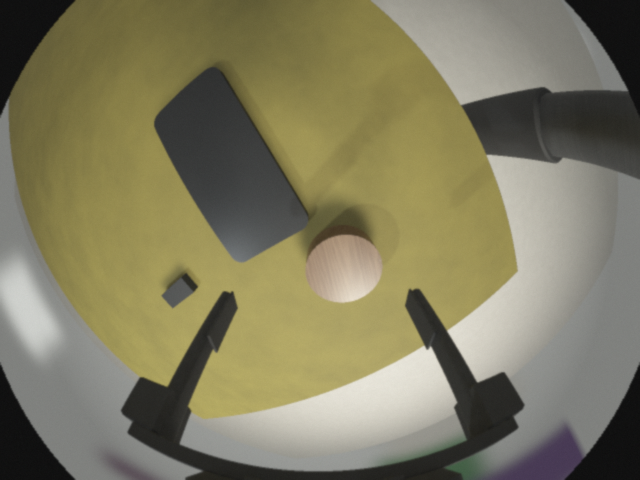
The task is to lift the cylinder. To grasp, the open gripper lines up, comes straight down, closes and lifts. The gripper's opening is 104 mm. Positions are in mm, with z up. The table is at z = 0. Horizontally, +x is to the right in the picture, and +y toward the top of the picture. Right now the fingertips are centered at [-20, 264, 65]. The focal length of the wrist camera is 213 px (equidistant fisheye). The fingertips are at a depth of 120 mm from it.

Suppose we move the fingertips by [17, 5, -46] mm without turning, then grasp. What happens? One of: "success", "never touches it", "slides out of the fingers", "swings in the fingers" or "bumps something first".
success

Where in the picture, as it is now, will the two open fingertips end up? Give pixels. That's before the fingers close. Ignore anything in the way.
[275, 259] and [406, 256]

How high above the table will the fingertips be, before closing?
19 mm
